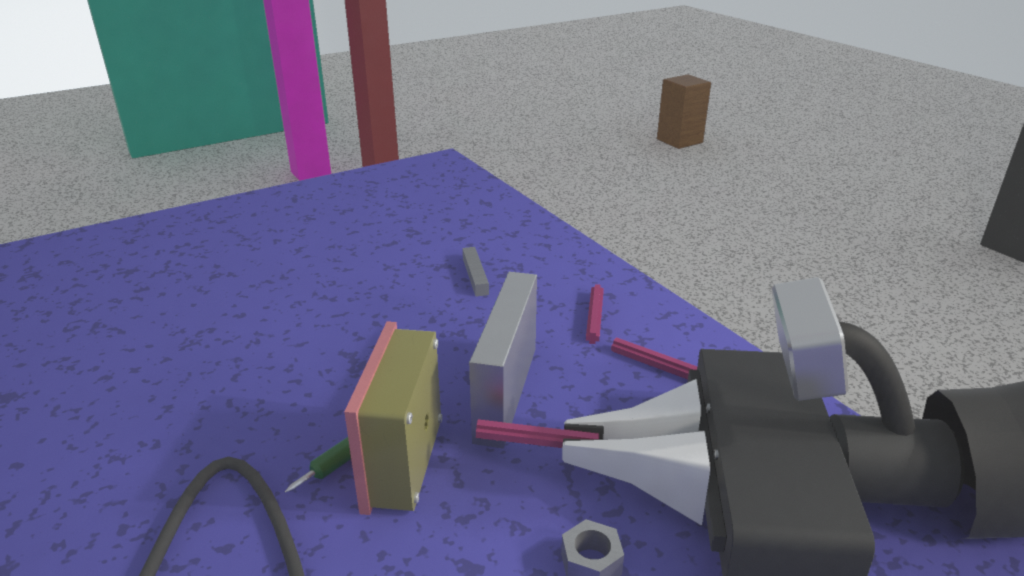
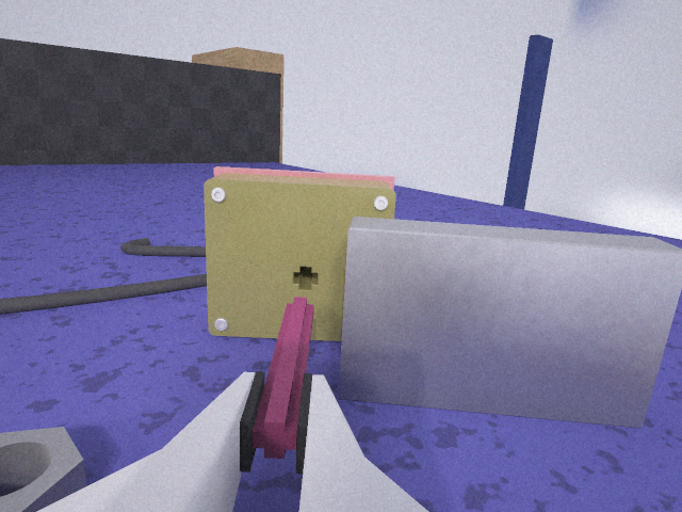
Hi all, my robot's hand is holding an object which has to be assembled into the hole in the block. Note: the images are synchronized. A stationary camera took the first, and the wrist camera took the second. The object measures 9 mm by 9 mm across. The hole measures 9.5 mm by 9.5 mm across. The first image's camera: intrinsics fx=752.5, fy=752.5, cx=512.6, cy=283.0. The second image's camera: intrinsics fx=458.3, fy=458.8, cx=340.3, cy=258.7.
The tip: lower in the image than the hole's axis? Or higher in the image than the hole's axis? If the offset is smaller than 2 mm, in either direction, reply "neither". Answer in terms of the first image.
neither

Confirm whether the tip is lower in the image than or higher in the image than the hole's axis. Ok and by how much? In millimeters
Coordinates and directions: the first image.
lower, 1 mm

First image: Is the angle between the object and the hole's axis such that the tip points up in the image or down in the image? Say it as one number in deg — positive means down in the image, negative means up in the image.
-2

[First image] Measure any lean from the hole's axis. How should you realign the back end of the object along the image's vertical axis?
Tilt it up

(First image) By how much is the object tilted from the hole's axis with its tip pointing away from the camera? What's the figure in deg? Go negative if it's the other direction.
-1

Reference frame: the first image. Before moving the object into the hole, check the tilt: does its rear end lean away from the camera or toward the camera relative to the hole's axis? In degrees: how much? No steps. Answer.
away, 1°

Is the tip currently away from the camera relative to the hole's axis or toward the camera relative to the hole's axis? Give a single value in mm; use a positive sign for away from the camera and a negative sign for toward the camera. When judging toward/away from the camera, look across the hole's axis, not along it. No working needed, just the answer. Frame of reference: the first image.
1

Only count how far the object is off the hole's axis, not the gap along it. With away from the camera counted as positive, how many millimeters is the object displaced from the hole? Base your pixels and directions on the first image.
1 mm
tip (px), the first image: (477, 428)
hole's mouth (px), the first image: (426, 422)
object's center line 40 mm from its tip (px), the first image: (553, 437)
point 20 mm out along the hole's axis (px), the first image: (464, 425)
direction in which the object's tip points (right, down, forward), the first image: [-0.99, -0.10, 0.08]
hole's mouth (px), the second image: (305, 278)
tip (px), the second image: (300, 309)
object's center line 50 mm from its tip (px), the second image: (282, 402)
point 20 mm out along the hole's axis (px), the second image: (301, 297)
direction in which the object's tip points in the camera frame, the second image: [0.00, -0.33, 0.95]
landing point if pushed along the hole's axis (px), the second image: (305, 282)
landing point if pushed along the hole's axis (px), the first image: (426, 424)

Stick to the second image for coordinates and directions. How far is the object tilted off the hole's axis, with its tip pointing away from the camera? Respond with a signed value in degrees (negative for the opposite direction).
-2

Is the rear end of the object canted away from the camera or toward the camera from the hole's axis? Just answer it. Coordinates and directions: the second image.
away
